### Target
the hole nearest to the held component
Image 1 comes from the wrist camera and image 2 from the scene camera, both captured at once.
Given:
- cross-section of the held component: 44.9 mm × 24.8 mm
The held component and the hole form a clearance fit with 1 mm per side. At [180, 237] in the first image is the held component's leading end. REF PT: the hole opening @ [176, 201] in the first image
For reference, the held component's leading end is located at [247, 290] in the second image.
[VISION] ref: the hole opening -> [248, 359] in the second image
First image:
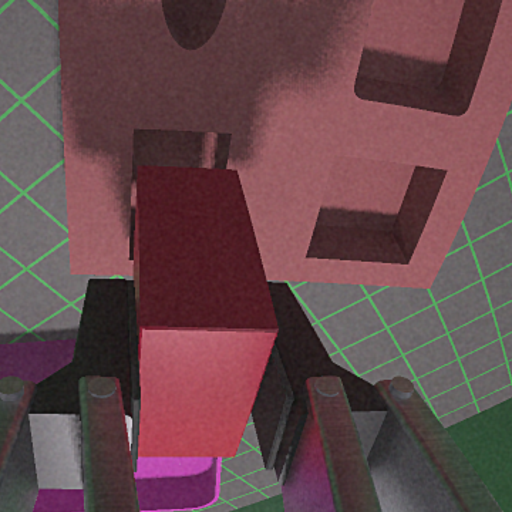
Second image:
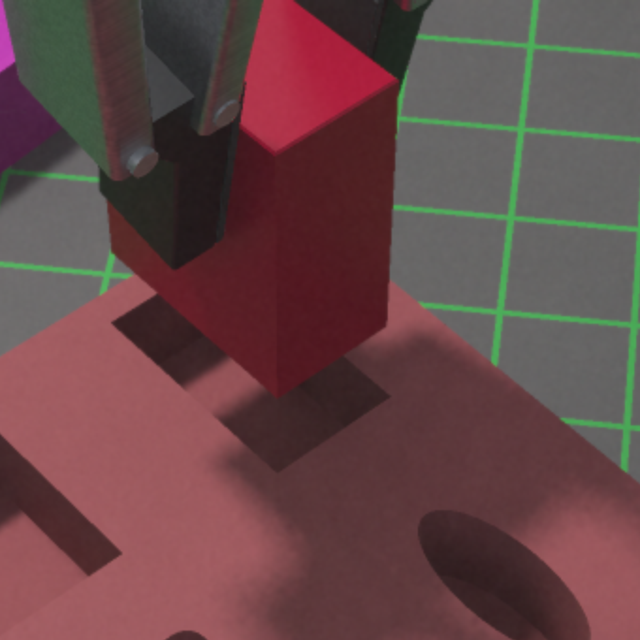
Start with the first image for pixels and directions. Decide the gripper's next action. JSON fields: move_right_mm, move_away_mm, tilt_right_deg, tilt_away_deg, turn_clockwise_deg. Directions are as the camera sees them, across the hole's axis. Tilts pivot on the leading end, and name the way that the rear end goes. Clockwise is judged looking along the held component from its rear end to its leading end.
{"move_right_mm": 0.1, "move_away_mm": 0.0, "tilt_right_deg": 0, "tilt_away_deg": 0, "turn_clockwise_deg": 0}
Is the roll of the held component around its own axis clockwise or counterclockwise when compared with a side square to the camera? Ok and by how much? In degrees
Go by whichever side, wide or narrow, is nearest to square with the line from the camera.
Clockwise, 10 degrees
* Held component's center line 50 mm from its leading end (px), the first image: [194, 385]
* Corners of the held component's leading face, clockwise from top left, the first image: [139, 166], [235, 170], [213, 296], [133, 294]
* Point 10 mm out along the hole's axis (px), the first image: [178, 220]
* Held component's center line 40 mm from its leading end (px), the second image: [242, 114]
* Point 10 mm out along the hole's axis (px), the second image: [247, 320]
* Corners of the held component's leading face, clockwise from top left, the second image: [114, 254], [219, 191], [383, 328], [277, 397]
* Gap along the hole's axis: 17.5 mm
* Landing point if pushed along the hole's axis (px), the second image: [249, 358]
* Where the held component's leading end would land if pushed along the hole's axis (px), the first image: [176, 201]
